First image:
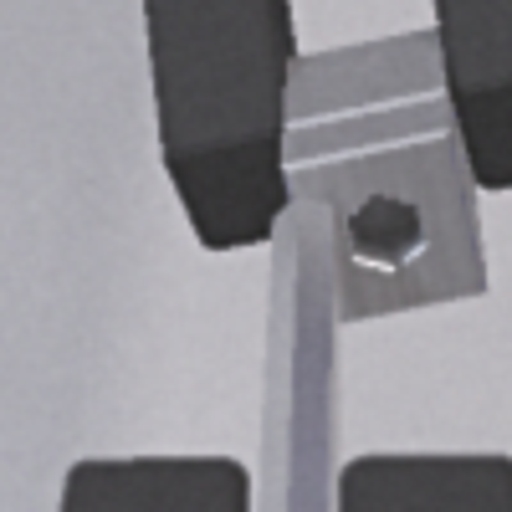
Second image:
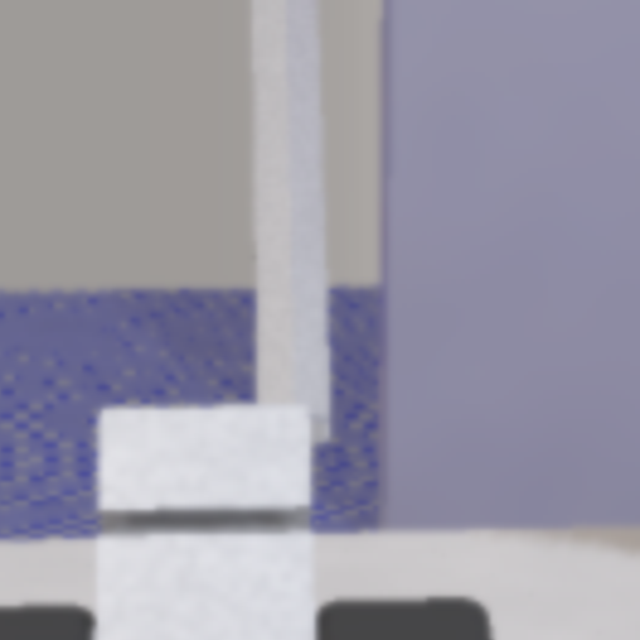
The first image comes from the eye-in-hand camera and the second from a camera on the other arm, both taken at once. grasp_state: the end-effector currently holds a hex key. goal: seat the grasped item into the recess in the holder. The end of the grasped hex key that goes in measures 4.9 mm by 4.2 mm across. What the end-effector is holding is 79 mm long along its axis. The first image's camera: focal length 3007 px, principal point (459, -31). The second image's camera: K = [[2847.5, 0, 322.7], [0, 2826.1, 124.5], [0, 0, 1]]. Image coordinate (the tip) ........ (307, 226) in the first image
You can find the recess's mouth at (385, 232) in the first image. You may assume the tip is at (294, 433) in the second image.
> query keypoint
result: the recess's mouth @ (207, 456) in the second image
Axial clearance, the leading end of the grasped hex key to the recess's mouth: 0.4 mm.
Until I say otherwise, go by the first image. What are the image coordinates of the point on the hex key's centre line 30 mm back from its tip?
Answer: (301, 420)

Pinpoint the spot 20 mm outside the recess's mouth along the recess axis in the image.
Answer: (390, 355)

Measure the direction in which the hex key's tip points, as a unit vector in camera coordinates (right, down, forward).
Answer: [-0.04, -0.30, 0.95]

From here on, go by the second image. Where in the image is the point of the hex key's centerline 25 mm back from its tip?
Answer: (286, 92)

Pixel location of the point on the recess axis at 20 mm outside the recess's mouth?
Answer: (206, 179)

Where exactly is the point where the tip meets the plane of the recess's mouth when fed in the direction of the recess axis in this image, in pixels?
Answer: (294, 439)

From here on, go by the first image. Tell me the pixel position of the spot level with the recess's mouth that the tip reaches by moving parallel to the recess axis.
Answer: (307, 224)

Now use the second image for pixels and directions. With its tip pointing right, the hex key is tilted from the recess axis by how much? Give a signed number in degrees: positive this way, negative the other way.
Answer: 0

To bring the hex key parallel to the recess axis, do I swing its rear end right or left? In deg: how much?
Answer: 0°

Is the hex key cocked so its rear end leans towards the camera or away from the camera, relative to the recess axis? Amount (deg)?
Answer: 0°

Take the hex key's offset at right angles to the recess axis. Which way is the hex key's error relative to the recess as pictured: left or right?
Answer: Right

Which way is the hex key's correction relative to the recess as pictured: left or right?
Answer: Left

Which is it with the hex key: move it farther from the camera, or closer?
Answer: Move it farther from the camera, 1.9 mm.

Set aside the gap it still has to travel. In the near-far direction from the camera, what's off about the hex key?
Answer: It's too near the camera.
